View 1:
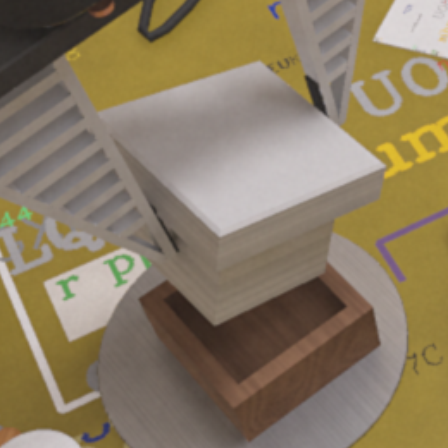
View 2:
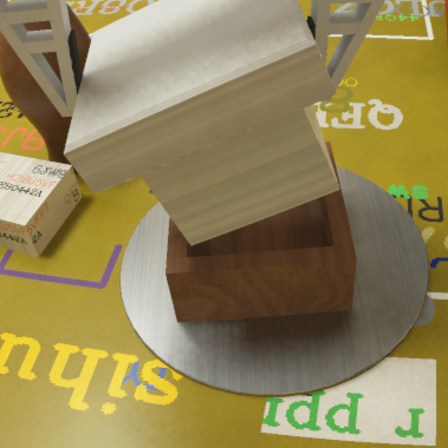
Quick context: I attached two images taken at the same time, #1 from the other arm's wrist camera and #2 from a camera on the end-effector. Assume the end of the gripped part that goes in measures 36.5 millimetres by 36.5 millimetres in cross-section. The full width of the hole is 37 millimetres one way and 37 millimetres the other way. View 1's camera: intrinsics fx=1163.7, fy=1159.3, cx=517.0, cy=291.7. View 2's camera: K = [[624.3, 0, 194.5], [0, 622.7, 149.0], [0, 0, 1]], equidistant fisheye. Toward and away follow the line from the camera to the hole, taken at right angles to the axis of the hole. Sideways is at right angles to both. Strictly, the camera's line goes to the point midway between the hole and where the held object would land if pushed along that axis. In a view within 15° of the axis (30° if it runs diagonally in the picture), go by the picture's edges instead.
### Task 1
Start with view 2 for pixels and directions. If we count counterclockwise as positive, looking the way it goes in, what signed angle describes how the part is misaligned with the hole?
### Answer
3.1°

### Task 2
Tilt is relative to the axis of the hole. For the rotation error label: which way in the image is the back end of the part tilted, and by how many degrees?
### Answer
Left, 19.4°

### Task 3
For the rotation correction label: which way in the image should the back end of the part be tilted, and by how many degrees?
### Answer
Right, 19.4°

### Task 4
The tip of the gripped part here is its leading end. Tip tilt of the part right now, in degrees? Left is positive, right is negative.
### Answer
-19.4°

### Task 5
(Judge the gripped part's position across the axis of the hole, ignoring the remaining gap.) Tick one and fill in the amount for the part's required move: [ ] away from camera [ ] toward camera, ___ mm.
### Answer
Away from camera, 5.7 mm

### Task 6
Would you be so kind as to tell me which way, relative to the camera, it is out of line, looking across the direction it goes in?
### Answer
Toward the camera

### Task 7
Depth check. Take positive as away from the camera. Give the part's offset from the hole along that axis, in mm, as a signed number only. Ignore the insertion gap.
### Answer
-5.7
